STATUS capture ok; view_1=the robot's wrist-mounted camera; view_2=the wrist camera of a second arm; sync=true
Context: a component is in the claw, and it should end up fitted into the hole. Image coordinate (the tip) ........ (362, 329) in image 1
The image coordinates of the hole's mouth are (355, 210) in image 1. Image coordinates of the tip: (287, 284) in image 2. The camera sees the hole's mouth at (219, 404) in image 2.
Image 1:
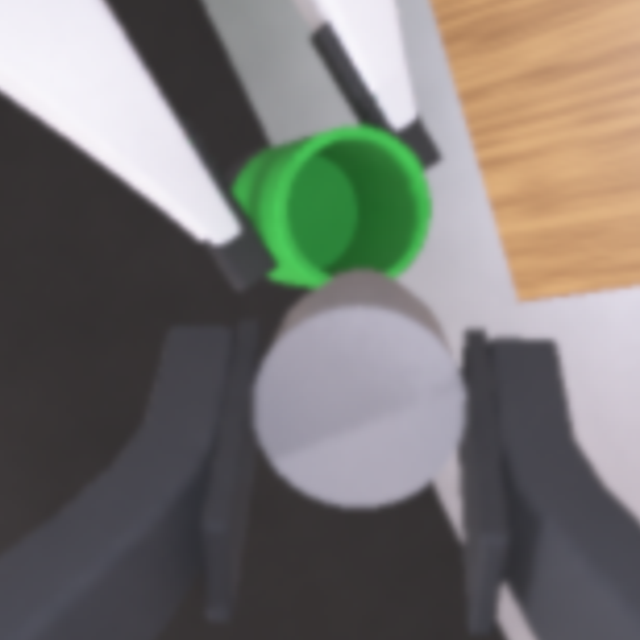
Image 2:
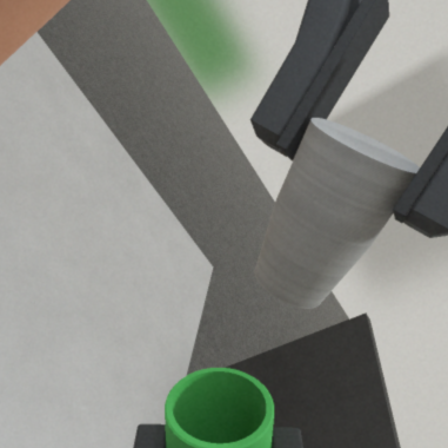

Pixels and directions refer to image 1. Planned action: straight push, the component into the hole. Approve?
No. Tilt the component's tail end 12° up in the image and 17° farther from the camera, pivoting on its tip. Shift the component 16 mm up in the image and 5 mm farther from the camera. Then guide it straight in.
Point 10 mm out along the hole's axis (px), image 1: (376, 208)
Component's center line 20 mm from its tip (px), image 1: (360, 374)
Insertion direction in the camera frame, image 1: [-0.25, -0.18, 0.95]
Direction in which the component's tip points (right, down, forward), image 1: [0.07, -0.35, 0.93]
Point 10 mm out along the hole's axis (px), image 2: (220, 369)
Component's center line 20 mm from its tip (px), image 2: (332, 204)
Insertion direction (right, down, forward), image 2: [-0.01, 0.88, 0.47]
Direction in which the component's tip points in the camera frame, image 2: [-0.36, 0.81, 0.45]
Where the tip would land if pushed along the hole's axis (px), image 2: (278, 375)
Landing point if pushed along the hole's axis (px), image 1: (310, 316)
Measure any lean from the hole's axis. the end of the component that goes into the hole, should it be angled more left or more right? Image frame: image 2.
right
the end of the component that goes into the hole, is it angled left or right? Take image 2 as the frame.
left
